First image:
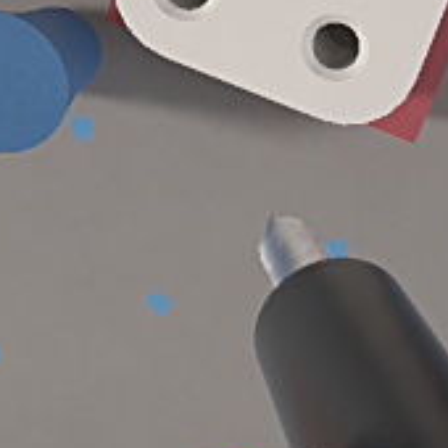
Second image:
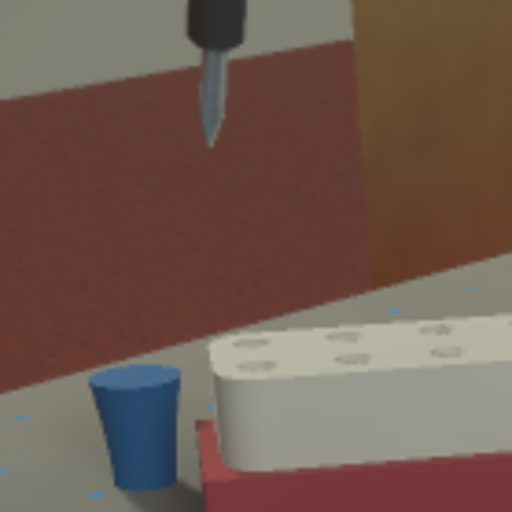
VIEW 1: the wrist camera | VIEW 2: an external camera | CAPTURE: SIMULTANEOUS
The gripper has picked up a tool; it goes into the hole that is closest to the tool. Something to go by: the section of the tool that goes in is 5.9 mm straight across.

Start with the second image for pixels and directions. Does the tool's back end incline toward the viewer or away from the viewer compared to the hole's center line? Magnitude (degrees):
18.4° toward
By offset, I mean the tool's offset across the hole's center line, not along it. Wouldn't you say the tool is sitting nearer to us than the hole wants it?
Yes
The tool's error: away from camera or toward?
Toward the camera.
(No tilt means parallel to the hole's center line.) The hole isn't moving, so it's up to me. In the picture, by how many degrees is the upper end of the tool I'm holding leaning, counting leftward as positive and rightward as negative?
-7.0°
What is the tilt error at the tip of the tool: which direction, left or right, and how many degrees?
Left, 7.0°
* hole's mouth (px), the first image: (334, 47)
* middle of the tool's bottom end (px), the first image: (274, 217)
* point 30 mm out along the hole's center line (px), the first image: (304, 94)
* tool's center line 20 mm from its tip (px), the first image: (313, 292)
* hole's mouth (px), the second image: (258, 365)
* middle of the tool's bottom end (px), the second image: (210, 146)
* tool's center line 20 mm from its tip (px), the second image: (213, 69)
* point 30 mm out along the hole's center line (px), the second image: (247, 243)
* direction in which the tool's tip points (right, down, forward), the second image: [-0.18, 0.78, 0.59]
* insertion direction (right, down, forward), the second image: [0.01, 0.94, 0.35]
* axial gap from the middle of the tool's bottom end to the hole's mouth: 53.9 mm
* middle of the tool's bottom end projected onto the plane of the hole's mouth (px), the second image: (230, 370)
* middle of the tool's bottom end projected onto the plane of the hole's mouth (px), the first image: (337, 97)
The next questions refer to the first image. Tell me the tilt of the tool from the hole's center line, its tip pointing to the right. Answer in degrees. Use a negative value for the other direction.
-19.7
